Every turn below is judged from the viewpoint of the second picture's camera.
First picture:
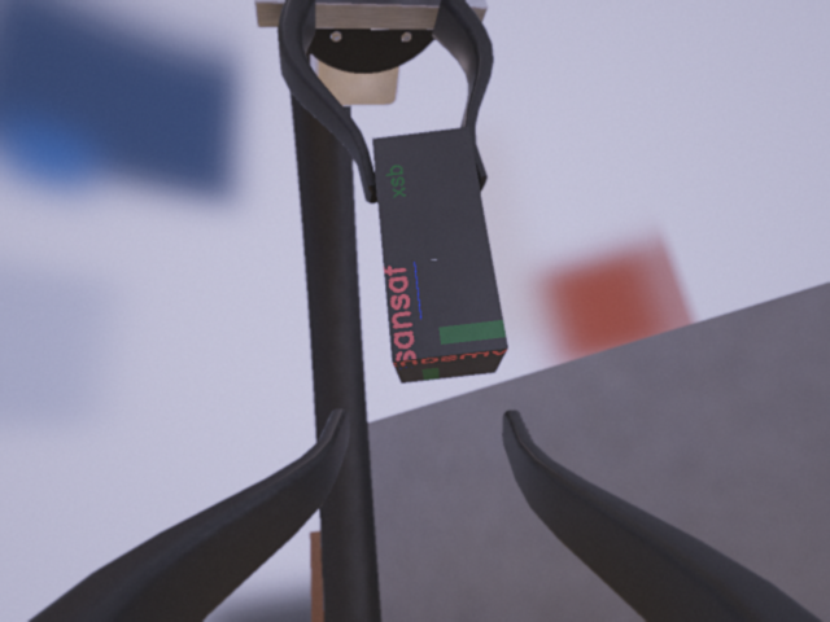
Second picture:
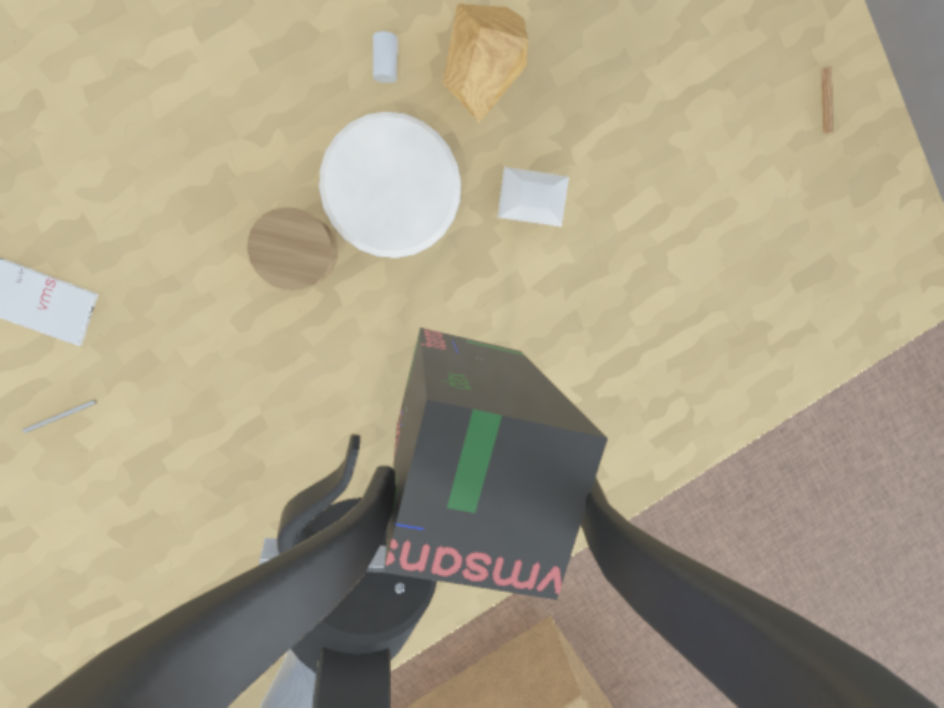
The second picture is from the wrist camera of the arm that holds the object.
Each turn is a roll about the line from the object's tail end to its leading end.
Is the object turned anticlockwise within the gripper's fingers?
No

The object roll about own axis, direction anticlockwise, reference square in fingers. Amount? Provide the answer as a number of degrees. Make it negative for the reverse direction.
-15
